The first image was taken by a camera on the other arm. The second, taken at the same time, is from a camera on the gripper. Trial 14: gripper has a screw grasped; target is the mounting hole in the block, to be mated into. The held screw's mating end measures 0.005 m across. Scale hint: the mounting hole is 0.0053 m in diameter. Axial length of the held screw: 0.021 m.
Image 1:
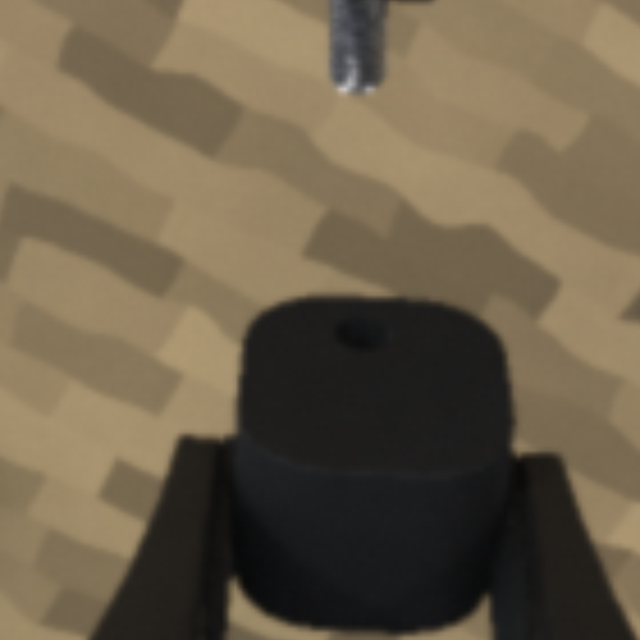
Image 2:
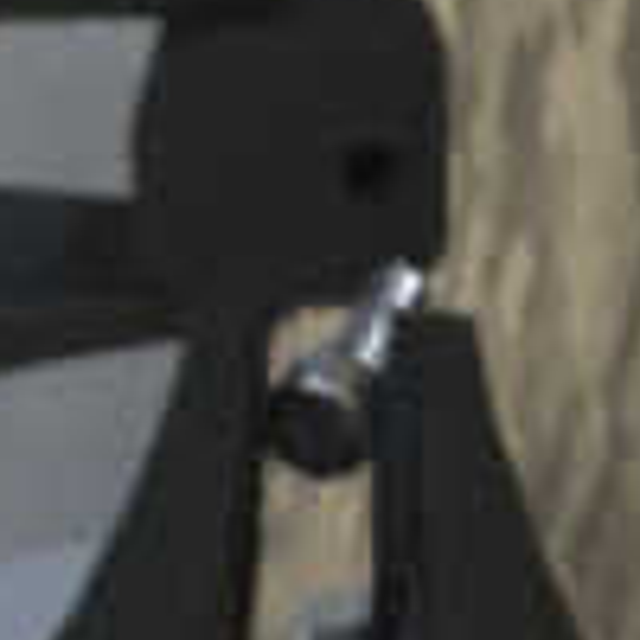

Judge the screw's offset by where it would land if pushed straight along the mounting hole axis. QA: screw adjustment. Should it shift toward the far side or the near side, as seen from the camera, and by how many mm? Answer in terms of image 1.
Near side, 3.0 mm
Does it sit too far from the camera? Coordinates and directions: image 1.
Yes.
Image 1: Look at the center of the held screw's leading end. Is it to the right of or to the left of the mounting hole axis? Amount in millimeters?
2.0 mm left
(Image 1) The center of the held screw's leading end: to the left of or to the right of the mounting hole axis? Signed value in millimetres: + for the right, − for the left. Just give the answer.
-2.0
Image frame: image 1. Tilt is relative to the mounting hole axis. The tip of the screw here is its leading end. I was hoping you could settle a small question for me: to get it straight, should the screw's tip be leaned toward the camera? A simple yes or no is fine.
Yes
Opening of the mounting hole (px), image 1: (362, 333)
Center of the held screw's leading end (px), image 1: (357, 76)
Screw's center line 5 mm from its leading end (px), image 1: (357, 30)
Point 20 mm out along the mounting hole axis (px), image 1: (376, 141)
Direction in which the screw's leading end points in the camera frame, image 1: [0.05, 0.62, 0.78]
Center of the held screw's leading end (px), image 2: (401, 295)
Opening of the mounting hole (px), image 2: (371, 172)
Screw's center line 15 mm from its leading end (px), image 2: (340, 392)
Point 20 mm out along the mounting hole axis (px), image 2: (362, 287)
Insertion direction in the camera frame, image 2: [0.16, -0.47, 0.87]
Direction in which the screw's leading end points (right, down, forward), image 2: [0.40, -0.42, 0.81]
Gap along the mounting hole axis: 24.6 mm
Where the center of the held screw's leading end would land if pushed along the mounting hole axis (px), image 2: (407, 151)
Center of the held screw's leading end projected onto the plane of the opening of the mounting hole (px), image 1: (342, 314)
